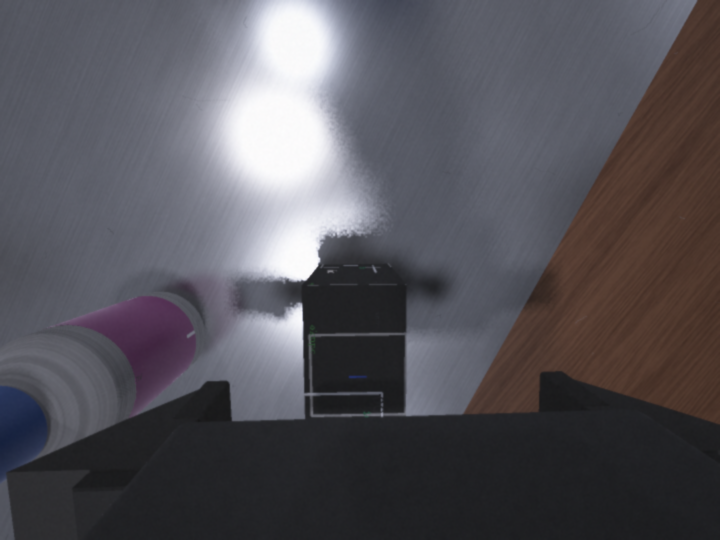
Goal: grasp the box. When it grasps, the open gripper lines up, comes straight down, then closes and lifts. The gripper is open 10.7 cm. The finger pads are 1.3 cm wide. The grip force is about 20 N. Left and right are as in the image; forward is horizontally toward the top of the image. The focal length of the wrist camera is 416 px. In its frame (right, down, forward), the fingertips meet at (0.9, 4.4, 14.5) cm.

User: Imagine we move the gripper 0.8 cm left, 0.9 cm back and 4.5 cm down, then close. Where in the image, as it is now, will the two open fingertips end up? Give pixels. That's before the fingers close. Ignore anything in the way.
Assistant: (242, 378) and (475, 371)

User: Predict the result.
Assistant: It's held firmly, and lifts cleanly.

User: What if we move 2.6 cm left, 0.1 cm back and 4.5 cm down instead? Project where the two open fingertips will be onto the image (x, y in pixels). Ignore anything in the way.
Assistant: (202, 361) and (437, 355)

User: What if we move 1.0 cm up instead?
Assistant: (222, 415) and (551, 405)

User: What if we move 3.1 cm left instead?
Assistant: (139, 402) and (449, 393)

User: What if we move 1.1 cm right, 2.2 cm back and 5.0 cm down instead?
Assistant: (287, 399) and (512, 393)
